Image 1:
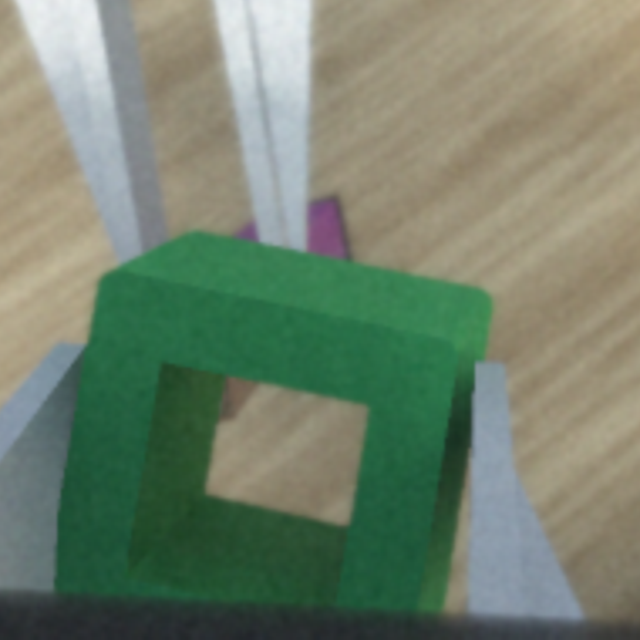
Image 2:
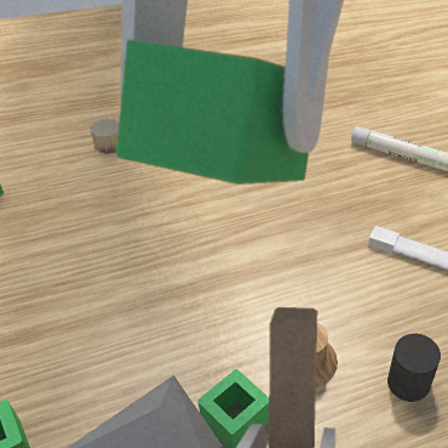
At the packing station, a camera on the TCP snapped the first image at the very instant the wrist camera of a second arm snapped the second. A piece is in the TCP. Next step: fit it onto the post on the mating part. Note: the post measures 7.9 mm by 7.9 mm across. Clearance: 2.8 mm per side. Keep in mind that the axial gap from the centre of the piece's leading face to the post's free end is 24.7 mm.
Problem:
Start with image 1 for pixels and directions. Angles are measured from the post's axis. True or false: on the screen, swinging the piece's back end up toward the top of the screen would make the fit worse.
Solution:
False
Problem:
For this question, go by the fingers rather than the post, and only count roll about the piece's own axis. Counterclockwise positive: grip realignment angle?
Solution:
+8°
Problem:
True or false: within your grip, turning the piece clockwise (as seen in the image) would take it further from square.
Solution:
True
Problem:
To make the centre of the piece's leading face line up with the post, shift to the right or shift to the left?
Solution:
Left
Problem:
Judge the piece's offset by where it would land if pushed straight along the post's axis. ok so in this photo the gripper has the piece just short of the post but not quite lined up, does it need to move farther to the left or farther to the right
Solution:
farther to the left
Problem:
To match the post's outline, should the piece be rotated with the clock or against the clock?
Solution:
against
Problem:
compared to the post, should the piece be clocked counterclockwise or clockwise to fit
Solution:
counterclockwise
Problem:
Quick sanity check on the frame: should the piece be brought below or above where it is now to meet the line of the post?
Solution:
Below
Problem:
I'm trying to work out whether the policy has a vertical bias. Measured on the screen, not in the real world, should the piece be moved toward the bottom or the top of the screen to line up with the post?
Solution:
Bottom
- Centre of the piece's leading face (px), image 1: (310, 419)
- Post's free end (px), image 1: (180, 385)
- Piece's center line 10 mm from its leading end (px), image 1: (277, 457)
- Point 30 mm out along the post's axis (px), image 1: (106, 467)
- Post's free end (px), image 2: (294, 312)
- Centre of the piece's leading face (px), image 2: (215, 169)
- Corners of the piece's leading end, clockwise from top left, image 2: (112, 156), (198, 158), (306, 181), (238, 185)
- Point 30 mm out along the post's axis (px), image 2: (297, 140)
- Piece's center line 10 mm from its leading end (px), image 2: (223, 110)
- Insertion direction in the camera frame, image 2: [-0.03, 0.98, 0.21]
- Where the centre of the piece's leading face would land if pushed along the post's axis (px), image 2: (217, 309)
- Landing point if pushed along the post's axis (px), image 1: (338, 359)
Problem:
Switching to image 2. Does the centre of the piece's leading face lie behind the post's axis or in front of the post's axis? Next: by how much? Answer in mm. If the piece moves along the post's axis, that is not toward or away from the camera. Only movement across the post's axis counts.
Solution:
2.6 mm behind
